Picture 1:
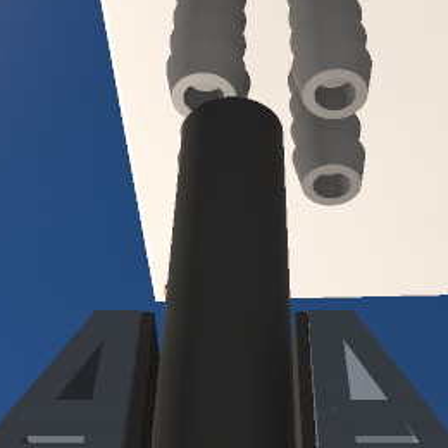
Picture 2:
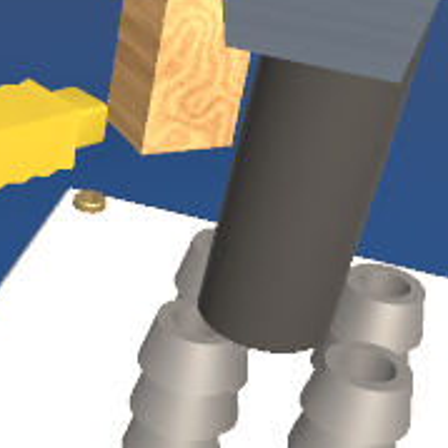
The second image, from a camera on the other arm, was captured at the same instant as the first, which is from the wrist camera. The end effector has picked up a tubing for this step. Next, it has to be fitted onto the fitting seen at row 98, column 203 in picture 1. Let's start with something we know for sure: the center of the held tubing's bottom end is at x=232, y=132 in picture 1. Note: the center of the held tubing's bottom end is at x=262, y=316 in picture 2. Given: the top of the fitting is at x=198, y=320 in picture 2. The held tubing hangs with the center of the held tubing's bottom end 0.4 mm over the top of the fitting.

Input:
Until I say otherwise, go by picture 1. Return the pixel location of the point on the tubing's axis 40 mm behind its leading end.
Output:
x=225, y=402

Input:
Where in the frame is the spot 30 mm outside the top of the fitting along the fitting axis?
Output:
x=191, y=276

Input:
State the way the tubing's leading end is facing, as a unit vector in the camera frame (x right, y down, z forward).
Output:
[0.00, -0.63, 0.77]

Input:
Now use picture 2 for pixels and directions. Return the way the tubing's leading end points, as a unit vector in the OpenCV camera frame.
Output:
[-0.08, 0.83, 0.55]

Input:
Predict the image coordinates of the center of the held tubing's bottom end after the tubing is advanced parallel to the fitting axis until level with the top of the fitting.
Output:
x=261, y=318

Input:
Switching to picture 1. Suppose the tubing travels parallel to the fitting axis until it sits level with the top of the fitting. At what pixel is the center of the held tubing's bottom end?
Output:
x=232, y=130

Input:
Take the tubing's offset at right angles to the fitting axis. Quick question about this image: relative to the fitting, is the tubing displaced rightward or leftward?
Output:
It's displaced rightward.

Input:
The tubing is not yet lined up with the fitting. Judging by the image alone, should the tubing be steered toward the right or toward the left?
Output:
Toward the left

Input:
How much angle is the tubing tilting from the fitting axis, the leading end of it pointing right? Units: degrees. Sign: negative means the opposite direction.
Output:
0

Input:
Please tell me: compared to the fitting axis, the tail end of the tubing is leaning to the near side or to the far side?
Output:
far side

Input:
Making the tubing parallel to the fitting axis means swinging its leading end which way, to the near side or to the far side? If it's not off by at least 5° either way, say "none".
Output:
none

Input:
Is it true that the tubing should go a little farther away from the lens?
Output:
No

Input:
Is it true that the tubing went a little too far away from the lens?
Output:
Yes

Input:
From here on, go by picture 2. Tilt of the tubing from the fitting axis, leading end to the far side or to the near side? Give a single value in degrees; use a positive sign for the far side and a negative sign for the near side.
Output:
0
